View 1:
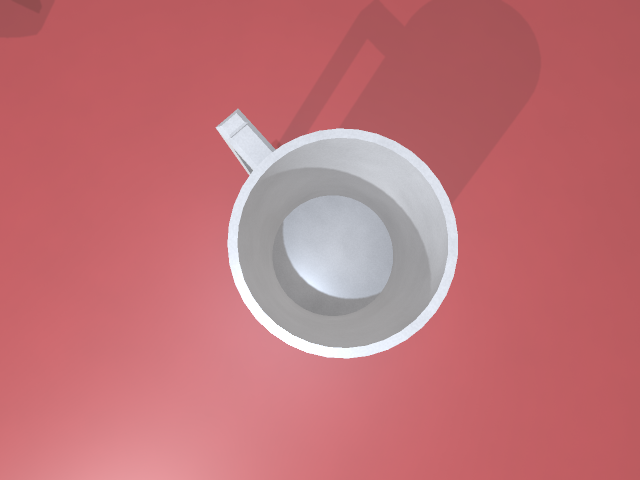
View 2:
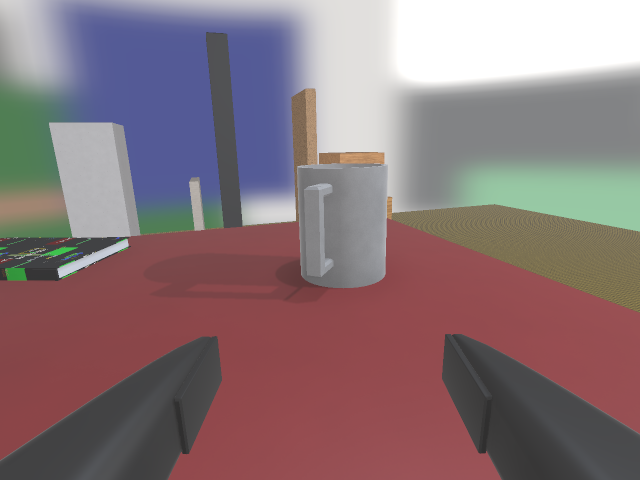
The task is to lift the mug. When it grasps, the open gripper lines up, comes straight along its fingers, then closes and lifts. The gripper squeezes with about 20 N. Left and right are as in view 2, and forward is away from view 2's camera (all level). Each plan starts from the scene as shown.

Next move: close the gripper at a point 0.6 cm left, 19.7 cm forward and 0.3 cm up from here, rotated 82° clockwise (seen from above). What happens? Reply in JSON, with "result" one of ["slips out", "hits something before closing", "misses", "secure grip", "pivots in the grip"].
{"result": "hits something before closing"}

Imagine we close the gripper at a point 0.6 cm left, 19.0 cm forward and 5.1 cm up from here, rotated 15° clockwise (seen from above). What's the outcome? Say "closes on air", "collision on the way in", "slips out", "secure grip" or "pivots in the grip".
closes on air

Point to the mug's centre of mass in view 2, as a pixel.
(340, 229)
